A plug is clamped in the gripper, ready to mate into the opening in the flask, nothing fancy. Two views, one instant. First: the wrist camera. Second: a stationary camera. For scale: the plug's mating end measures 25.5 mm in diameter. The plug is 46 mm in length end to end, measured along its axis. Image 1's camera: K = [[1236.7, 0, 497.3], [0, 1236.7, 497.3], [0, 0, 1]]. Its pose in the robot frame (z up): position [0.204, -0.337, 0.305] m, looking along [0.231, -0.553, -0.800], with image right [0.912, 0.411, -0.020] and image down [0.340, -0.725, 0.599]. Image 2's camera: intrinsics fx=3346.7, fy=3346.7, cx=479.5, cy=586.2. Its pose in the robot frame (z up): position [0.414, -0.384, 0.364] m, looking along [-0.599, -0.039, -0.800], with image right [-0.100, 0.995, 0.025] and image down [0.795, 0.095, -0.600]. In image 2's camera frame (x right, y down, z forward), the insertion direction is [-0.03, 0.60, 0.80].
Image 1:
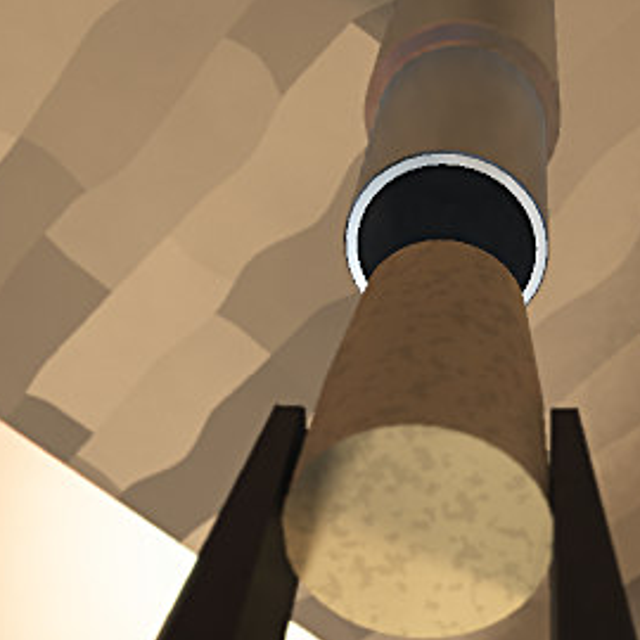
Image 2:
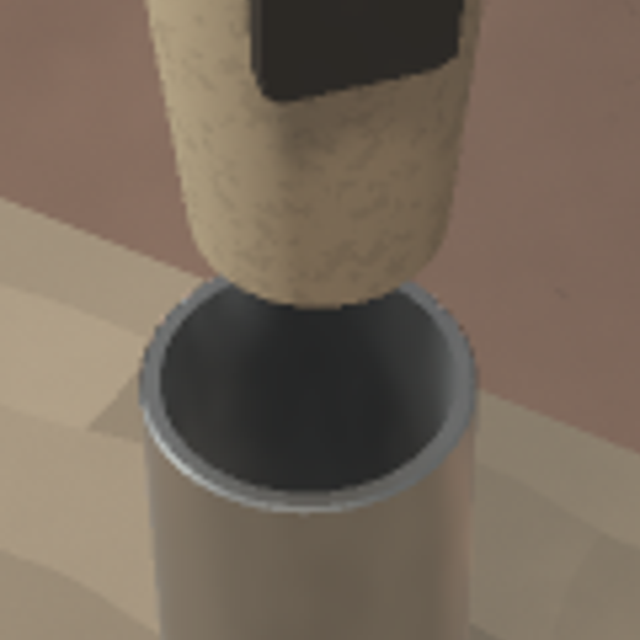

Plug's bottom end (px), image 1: (443, 316)
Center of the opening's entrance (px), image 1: (446, 250)
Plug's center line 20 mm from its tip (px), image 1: (434, 399)
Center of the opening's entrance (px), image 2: (308, 377)
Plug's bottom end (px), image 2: (319, 208)
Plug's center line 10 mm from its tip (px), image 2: (318, 121)
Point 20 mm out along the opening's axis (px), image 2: (304, 218)
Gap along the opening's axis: 22 mm
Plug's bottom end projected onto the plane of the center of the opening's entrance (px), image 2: (322, 381)
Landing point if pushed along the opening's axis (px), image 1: (451, 243)
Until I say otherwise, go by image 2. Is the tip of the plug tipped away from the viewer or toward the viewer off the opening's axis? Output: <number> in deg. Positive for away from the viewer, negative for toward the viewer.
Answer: 0.0
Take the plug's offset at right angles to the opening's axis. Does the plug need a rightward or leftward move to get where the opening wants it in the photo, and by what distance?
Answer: Leftward, 1 mm
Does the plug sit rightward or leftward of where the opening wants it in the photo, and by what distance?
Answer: Rightward, 1 mm
